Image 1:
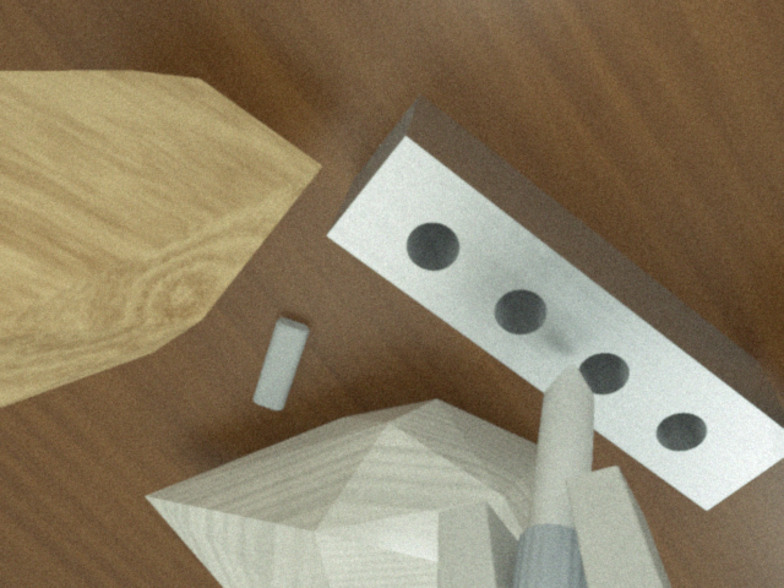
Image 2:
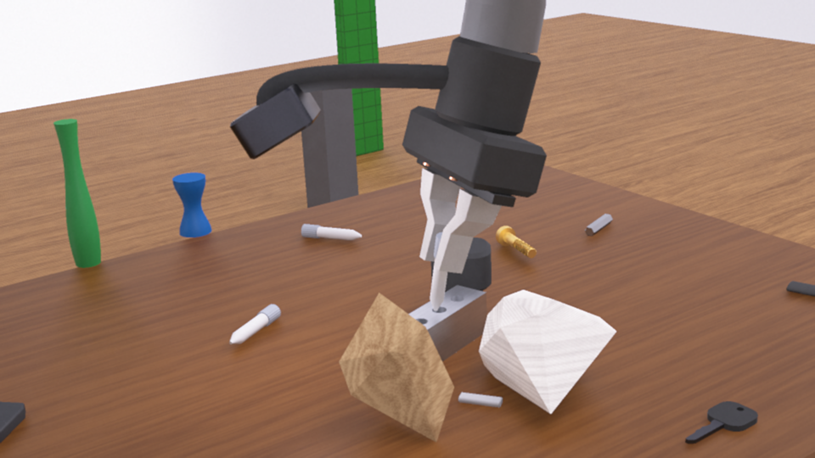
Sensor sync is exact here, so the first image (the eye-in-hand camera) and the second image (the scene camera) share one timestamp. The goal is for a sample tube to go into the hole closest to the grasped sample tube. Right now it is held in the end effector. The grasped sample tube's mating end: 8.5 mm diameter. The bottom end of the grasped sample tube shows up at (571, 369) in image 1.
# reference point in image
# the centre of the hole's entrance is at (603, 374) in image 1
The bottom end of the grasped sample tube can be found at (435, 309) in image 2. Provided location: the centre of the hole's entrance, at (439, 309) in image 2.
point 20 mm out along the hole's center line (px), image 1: (618, 445)
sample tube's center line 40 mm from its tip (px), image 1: (554, 562)
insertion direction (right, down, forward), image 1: [0.12, -0.48, 0.87]
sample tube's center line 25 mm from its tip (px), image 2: (440, 274)
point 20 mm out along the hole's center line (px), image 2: (438, 280)
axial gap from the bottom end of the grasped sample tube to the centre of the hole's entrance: 0.29 cm
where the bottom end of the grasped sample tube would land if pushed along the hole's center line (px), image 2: (435, 314)
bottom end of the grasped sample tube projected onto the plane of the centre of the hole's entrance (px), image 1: (570, 360)

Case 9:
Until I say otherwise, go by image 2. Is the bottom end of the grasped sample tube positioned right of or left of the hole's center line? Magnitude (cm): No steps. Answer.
left, 0.25 cm

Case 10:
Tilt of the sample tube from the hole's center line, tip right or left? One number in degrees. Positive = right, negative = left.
-8

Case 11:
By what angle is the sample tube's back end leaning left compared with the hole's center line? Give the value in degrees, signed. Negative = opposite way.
-8

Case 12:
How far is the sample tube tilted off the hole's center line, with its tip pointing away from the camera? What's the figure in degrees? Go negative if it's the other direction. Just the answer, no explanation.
7

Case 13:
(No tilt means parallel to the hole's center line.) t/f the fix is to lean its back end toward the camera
false

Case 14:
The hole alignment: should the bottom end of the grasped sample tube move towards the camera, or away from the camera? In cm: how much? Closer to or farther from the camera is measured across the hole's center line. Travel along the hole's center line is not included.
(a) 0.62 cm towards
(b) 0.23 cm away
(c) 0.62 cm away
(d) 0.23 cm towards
c

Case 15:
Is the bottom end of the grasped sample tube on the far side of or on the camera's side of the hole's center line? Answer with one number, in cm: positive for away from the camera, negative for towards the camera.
-0.62

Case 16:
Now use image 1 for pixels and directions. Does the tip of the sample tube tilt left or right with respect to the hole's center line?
right
